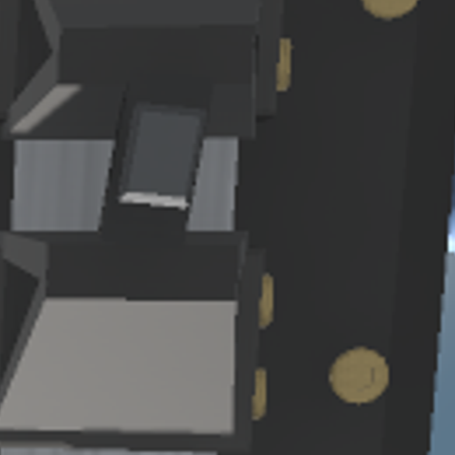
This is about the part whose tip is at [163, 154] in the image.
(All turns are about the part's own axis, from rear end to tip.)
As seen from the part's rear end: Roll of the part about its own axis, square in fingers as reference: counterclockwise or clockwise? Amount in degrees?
7° counterclockwise

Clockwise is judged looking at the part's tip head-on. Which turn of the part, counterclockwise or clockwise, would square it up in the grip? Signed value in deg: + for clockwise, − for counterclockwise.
-7

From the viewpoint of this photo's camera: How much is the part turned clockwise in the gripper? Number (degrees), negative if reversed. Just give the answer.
7

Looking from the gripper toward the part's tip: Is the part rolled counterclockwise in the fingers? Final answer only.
yes
